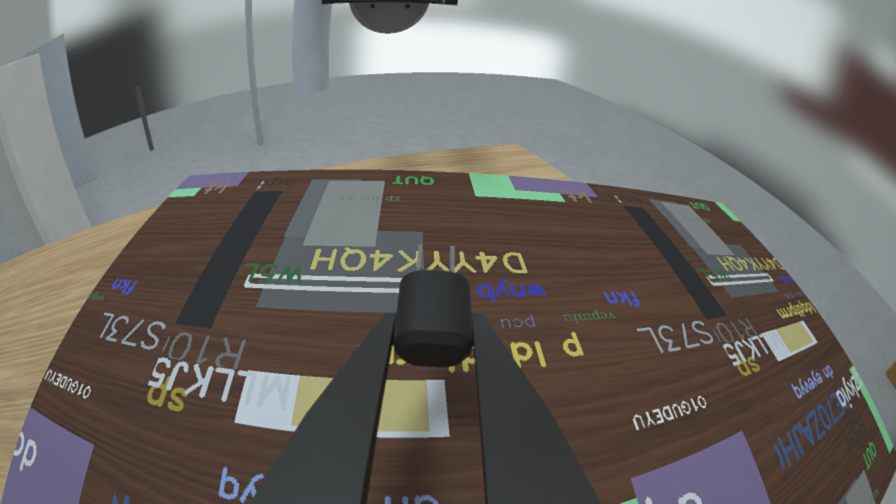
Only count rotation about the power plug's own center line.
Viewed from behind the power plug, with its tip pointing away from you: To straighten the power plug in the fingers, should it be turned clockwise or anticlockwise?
Anticlockwise
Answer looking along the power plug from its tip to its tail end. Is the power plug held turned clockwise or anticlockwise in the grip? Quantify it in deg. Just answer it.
5 degrees anticlockwise
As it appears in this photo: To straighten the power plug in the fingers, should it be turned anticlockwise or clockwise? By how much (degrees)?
5 degrees anticlockwise
